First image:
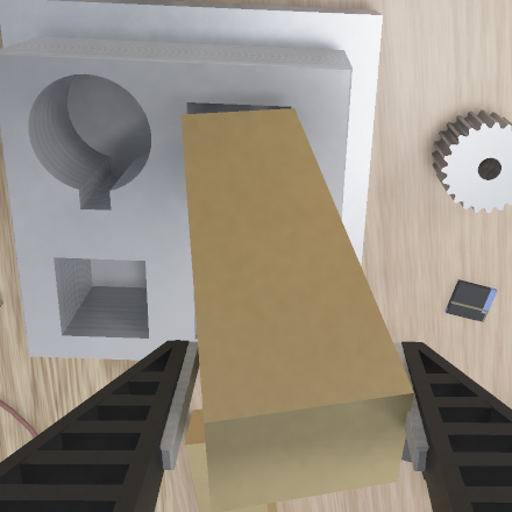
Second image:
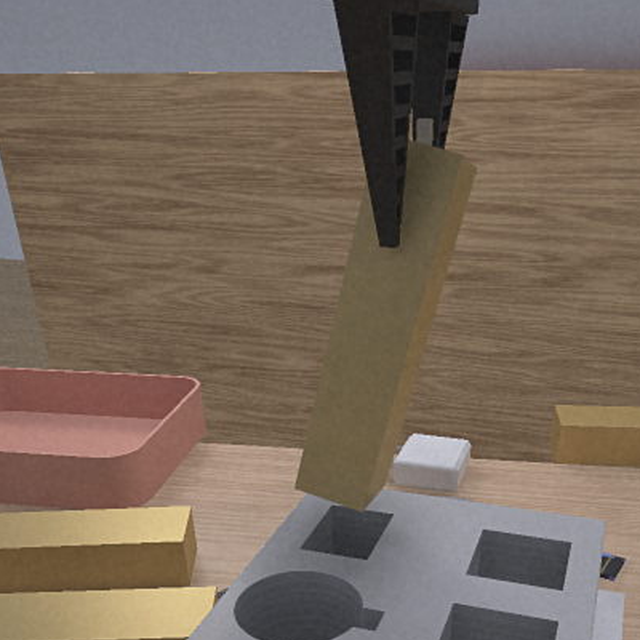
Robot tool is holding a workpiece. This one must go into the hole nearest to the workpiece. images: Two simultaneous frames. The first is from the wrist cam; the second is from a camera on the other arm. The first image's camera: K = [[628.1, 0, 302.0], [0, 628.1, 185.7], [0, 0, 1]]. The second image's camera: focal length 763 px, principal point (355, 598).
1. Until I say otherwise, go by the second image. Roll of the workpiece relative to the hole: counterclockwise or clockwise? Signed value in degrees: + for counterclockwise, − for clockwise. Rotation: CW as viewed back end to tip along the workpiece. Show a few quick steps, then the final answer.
Across its tip, its midline runs from (309, 476) to (374, 498)
Matched to the hole, that would run from (310, 475) to (374, 498)
So it's rolled about 2° counterclockwise
Final answer: 2
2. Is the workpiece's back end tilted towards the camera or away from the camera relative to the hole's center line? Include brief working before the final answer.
If it were straight, the workpiece would be seen about 63° from end-on
It's seen about 71° from end-on
Its back end leans 71 - 63 = 8° away from the camera, so its tip points towards the camera
Final answer: away
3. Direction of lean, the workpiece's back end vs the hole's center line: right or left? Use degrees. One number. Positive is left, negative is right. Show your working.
Tip at (341, 487)
50 mm back along its center line: (376, 354)
If it were straight, that would be at (339, 354)
The difference has a component of 37.9 px right
At about 2.91 px/mm, that's 37.9 / 2.91 = 13.0 mm
Its back end leans asin(13.0 / 50) = 15° that way, so its tip points left
Final answer: -15
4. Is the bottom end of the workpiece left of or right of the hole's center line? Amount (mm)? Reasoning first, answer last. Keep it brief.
Tip at (341, 487), hole at (348, 530)
Gap along the axis ≈ 17.5 mm
Pushed straight in, it lands at (342, 527)
Its miss has a component of 5.8 px left
Scale that way ≈ 2.57 px/mm
Offset = 5.8 / 2.57 = 2.3 mm
Final answer: 2.3 mm left
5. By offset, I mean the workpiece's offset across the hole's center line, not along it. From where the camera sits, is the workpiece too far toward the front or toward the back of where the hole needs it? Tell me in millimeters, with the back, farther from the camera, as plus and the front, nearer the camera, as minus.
+2.7 mm
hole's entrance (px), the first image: (238, 141)
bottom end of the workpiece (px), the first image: (239, 147)
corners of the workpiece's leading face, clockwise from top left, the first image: (180, 114), (294, 108), (292, 177), (186, 185)
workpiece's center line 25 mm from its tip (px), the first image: (248, 188)
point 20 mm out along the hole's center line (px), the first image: (233, 158)
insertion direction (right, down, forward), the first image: [-0.01, -0.35, 0.94]
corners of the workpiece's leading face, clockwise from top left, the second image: (294, 488), (323, 464), (385, 485), (362, 512)
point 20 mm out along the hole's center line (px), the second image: (347, 484)
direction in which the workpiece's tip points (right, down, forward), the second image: [-0.25, 0.86, 0.45]
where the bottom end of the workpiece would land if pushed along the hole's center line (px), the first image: (243, 133)
